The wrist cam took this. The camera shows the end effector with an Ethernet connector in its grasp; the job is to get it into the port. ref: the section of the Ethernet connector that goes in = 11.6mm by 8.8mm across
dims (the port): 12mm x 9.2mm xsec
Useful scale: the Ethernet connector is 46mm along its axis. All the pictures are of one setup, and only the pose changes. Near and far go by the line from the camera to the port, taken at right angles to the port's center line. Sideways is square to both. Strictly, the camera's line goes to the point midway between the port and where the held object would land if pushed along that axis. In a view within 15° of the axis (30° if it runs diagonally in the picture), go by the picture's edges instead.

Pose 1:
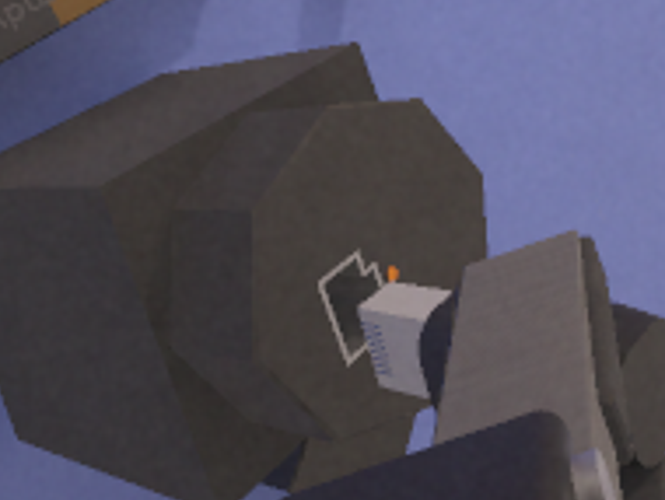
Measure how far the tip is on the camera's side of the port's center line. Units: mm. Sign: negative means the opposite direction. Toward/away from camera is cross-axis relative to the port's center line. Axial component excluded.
3.2

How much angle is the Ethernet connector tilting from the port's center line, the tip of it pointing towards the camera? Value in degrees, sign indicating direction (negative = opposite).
2

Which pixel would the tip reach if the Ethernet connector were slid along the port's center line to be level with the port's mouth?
[332, 325]

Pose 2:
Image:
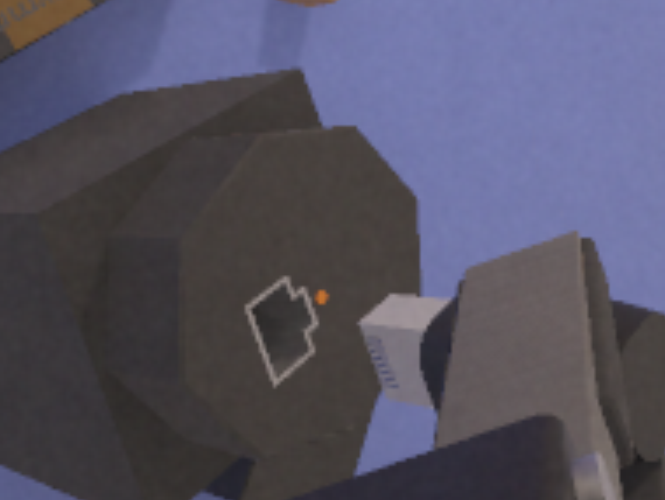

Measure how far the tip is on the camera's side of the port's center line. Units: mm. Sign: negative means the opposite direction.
0.0

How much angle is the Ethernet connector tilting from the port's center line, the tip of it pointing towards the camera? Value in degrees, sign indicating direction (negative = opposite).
0

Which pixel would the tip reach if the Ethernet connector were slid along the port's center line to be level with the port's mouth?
[280, 329]

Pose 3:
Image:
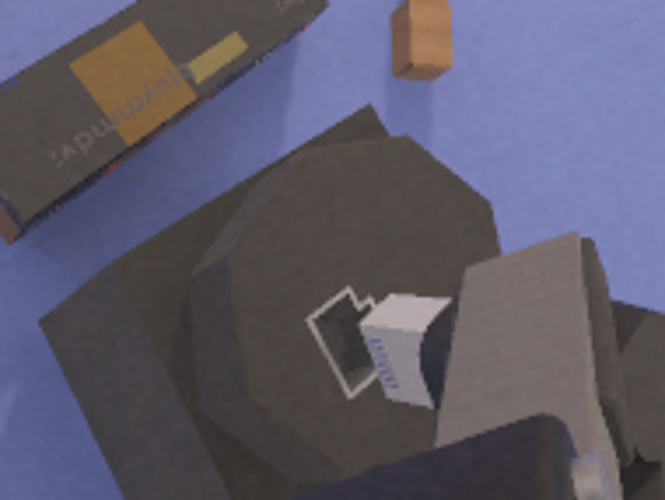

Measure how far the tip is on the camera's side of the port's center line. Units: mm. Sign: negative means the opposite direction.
1.3

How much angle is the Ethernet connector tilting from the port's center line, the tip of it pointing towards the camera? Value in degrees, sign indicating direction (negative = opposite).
14

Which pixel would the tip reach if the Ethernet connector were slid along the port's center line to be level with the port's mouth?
[343, 357]

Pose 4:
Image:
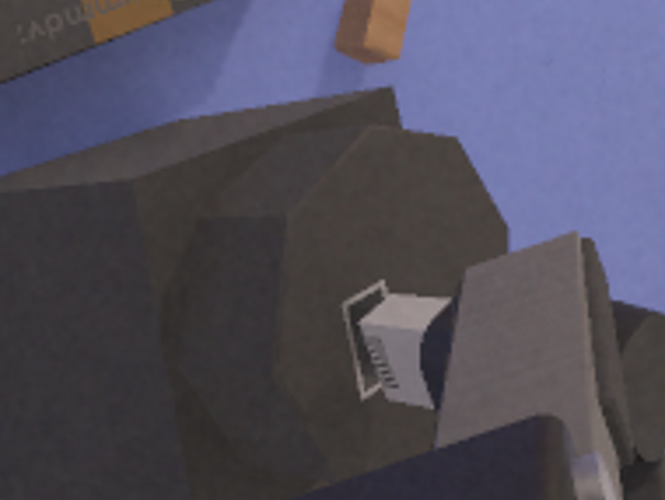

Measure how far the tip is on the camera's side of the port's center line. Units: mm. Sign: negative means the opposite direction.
1.6

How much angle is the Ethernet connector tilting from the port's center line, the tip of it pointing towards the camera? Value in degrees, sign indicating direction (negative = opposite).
-2

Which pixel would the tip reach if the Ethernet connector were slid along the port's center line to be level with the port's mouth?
[364, 343]
